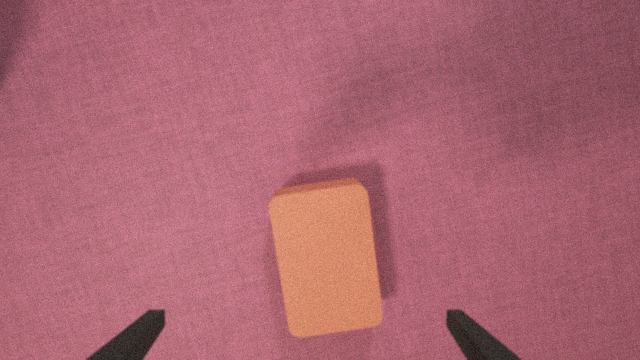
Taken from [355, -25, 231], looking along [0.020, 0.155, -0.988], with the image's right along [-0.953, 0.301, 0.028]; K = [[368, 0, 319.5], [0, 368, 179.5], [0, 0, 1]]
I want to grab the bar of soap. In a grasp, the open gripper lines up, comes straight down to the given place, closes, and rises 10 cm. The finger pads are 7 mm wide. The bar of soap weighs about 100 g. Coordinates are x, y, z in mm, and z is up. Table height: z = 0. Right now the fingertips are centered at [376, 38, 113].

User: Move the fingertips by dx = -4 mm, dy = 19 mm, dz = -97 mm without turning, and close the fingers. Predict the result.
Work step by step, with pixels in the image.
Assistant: Open fingertips: [244, 259] and [402, 260]
Their height above the table: 16 mm
Way in: clear.
The fingers overlap it by 10 mm from their tips.
Width at the pads: 58 mm
Once gripped, the pads press on it about 10° from head-on.
Weight: about 100 g
Center of mass: [326, 255], 2 mm horizontally from the middle of where it's gripped
The pads can hold that.
Answer: It's held firmly, and lifts cleanly.

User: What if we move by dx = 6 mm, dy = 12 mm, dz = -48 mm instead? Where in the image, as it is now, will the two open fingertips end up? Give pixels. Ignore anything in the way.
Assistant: [202, 290] and [404, 291]

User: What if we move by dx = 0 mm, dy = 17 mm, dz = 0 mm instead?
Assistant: [182, 359] and [458, 358]
